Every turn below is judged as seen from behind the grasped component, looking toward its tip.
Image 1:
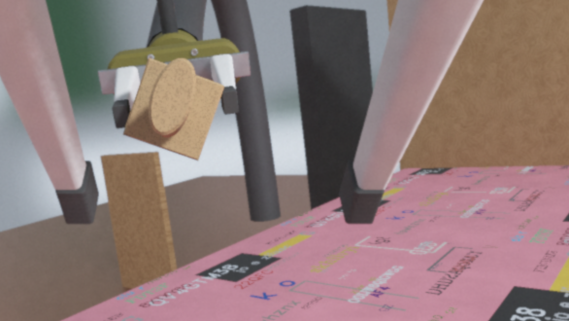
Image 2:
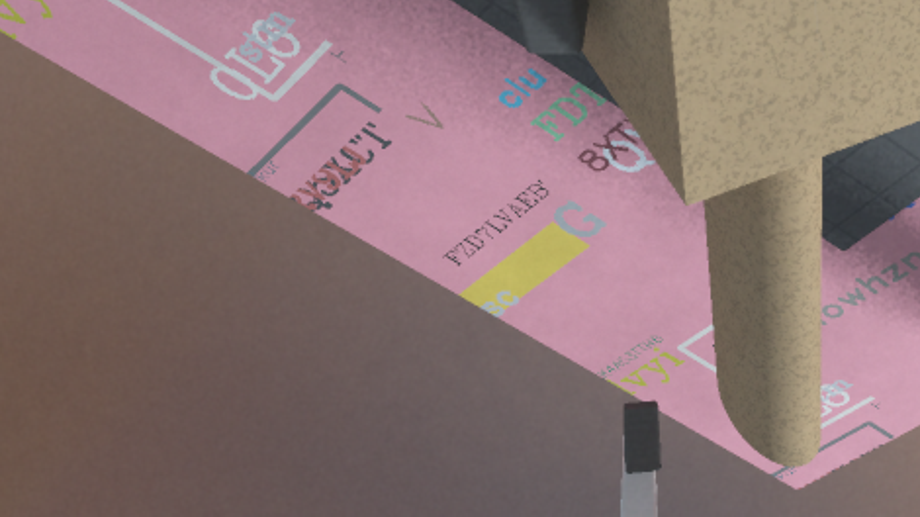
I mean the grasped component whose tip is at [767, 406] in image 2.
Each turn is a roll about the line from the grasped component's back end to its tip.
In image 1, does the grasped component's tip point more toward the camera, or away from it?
Toward
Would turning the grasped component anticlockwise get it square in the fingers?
No
